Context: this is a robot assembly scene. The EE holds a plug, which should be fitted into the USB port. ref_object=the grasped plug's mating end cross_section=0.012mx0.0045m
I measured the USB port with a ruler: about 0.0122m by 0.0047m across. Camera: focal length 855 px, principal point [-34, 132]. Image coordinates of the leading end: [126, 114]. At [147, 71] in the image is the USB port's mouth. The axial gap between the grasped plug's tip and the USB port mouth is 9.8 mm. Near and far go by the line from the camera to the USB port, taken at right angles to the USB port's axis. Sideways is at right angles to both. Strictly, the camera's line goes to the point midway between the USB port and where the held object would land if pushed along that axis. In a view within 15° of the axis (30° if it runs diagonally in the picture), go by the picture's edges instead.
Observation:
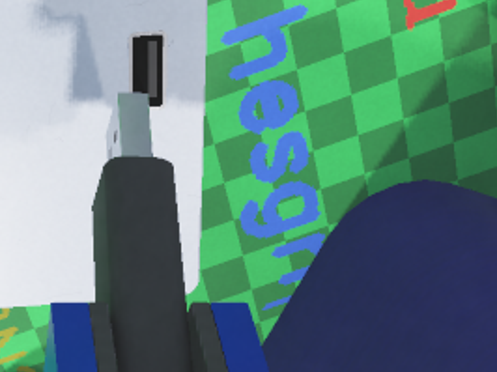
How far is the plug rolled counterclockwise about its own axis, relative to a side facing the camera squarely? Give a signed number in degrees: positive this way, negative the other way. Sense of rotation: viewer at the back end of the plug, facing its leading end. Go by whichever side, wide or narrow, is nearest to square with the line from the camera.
-11
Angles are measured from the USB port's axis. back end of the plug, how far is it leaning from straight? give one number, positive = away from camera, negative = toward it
+30°
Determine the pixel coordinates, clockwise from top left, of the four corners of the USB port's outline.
[132, 36], [163, 34], [162, 105], [133, 108]
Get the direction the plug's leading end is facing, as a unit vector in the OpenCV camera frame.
[0.04, -0.85, 0.52]
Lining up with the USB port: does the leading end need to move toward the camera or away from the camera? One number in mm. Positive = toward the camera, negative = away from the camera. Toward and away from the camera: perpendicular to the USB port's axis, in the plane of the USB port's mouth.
0.6
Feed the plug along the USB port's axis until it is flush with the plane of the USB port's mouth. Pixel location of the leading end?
[116, 89]
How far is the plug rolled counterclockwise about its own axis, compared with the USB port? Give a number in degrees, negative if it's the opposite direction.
-6
